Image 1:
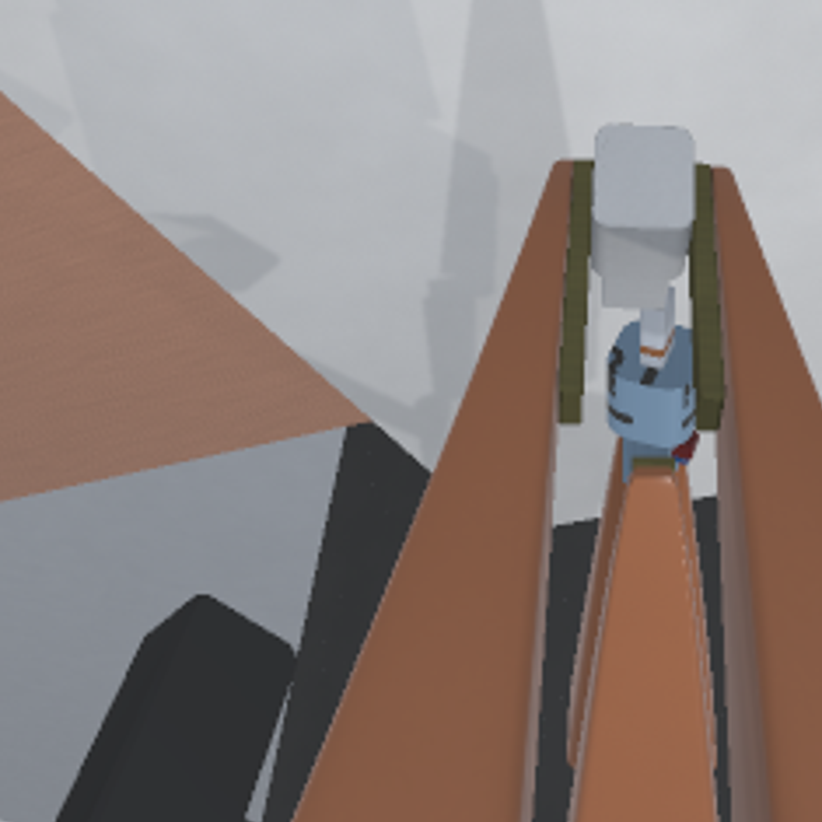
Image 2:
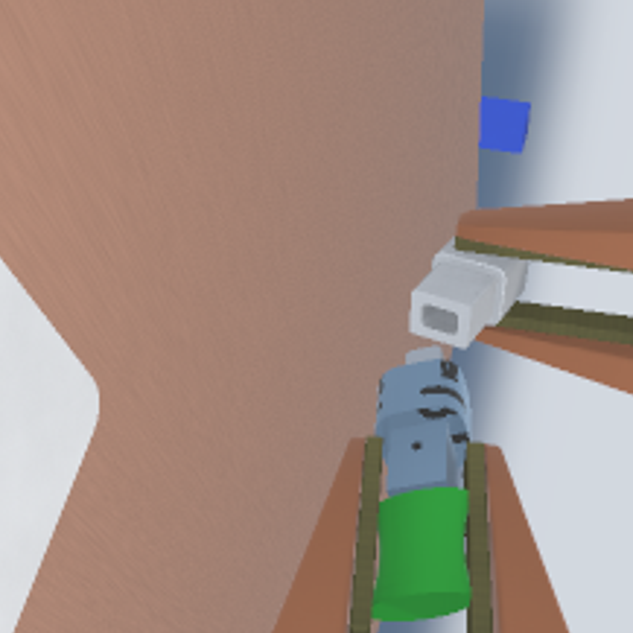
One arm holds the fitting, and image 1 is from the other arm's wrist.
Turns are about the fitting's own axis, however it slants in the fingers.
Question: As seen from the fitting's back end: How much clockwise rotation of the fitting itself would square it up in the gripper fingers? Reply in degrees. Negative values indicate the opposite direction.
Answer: 18.1

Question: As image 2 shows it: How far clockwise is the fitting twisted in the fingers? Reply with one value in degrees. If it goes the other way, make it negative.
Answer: -18.1

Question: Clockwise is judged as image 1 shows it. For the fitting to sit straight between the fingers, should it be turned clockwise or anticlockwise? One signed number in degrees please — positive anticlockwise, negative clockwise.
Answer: 18.1
